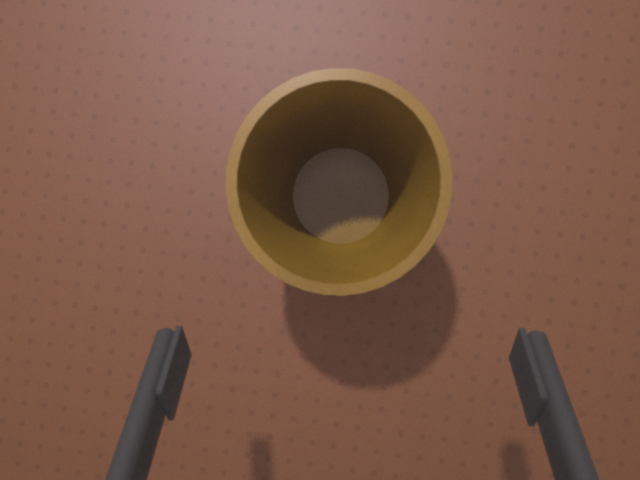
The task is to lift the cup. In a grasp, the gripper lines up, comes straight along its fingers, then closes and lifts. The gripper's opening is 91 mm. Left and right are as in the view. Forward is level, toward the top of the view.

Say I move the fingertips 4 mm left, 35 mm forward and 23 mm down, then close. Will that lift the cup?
Yes.

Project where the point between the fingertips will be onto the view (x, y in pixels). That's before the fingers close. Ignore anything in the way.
[333, 217]

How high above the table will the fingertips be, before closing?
61 mm
